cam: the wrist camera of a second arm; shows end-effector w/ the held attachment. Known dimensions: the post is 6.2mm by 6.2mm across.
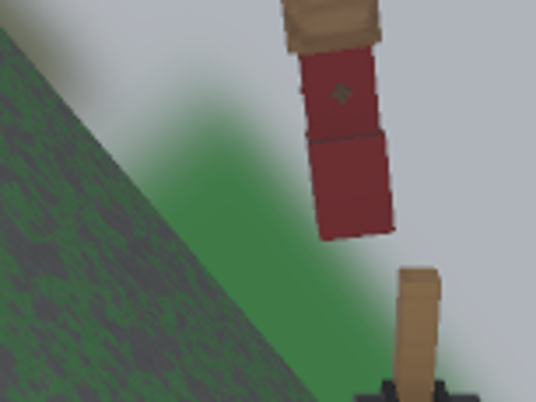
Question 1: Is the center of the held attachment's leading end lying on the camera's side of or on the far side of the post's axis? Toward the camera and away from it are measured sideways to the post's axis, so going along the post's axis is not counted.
Far side
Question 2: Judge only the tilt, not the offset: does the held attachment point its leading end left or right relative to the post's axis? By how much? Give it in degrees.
8.4° right
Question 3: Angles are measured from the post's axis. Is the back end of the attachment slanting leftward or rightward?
It slants leftward.
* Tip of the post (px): x=419, y=275
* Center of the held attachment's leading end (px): x=354, y=227
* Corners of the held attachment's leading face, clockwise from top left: x=315, y=221, x=385, y=212, x=396, y=233, x=320, y=242
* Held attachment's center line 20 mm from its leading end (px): x=341, y=112
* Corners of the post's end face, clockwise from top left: x=397, y=267, x=435, y=267, x=443, y=283, x=403, y=283
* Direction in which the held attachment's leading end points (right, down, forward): [0.13, 0.96, 0.26]
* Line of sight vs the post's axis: 65.7°
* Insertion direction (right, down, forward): [0.00, 0.94, 0.34]
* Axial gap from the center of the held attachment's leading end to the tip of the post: 3.1 mm
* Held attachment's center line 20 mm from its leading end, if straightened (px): x=359, y=113
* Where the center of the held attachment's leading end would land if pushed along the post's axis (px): x=353, y=243
